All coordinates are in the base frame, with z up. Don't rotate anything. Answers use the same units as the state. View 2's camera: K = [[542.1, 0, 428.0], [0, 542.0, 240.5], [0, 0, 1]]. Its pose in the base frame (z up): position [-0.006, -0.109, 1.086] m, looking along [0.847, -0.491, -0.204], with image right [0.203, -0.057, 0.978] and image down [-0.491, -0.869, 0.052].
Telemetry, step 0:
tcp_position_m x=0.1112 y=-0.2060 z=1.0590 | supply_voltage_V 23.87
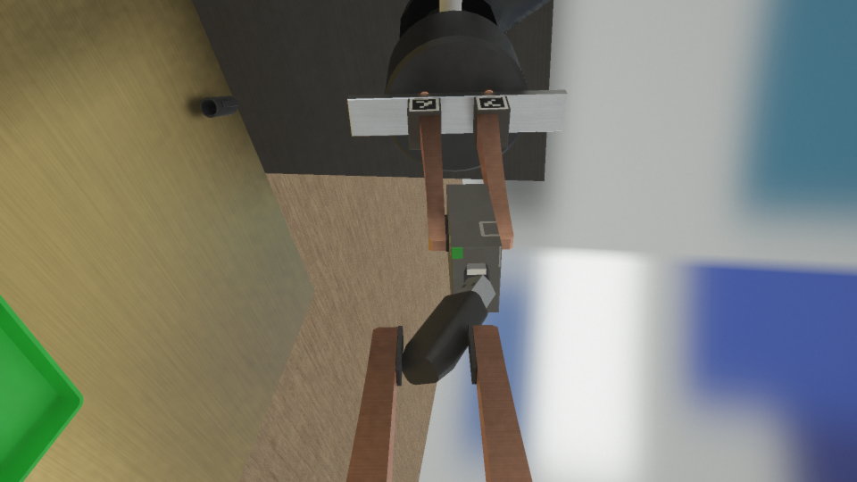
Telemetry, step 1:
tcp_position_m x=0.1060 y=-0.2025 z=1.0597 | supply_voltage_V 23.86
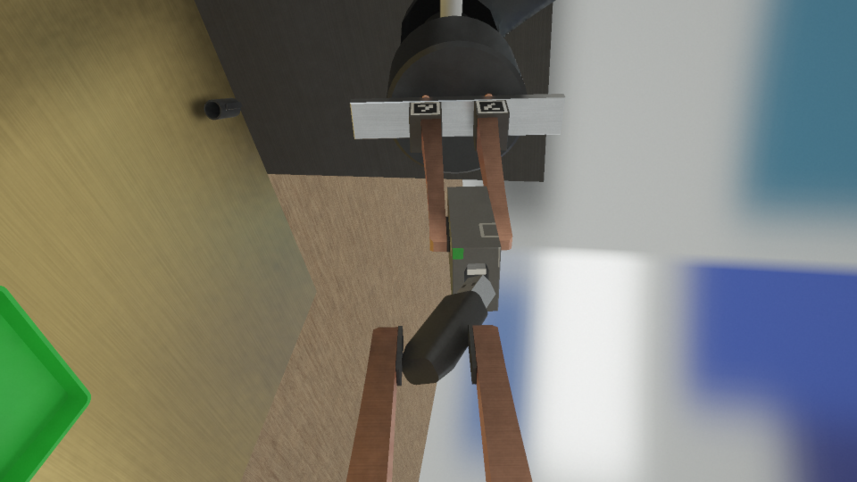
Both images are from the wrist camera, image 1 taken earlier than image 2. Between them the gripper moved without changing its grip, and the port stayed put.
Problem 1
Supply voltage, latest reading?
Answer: 23.86 V
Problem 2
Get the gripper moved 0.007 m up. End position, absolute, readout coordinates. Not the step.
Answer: x=0.1060 y=-0.2025 z=1.0667
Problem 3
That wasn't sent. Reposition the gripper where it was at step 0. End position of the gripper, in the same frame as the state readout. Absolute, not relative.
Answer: x=0.1112 y=-0.2060 z=1.0590
